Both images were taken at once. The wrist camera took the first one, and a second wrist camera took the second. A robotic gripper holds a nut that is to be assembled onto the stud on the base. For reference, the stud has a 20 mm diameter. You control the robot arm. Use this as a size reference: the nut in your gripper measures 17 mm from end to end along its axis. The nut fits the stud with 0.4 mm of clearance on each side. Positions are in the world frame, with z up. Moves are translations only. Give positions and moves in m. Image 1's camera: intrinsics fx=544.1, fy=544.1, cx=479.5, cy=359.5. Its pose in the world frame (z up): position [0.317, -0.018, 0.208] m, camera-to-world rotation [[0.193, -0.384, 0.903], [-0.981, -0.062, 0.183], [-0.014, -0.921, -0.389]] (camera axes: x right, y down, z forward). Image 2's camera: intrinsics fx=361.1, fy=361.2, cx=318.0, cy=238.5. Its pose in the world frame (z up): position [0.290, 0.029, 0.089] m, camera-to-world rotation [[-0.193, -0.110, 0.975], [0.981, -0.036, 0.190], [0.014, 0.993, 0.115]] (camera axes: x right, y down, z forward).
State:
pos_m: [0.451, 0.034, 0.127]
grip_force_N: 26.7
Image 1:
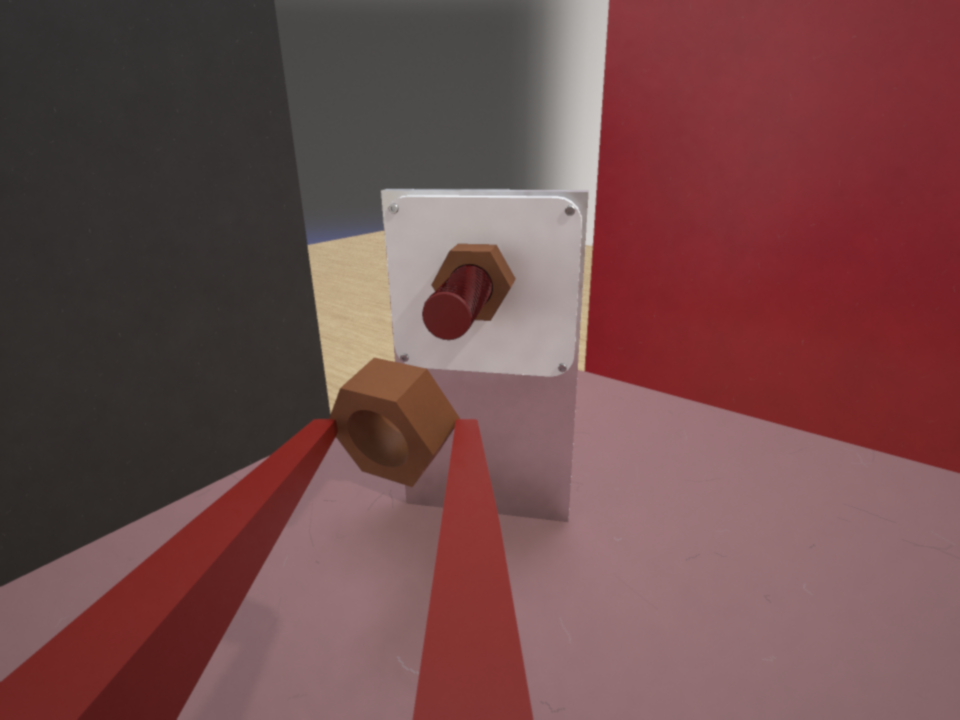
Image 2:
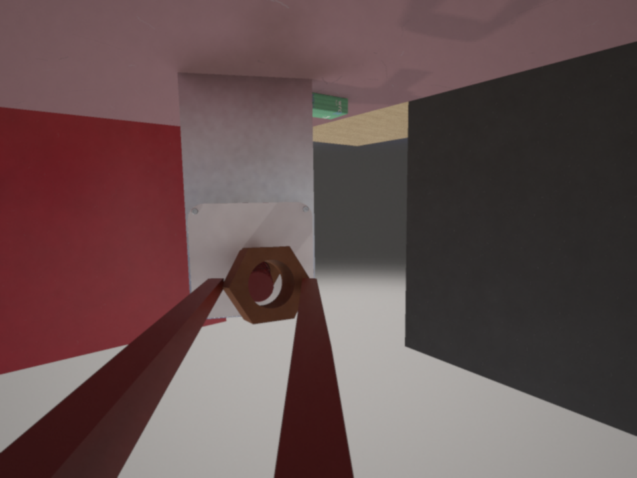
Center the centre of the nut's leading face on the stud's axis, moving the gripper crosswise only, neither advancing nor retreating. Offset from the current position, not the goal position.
[0.000, -0.001, 0.013]
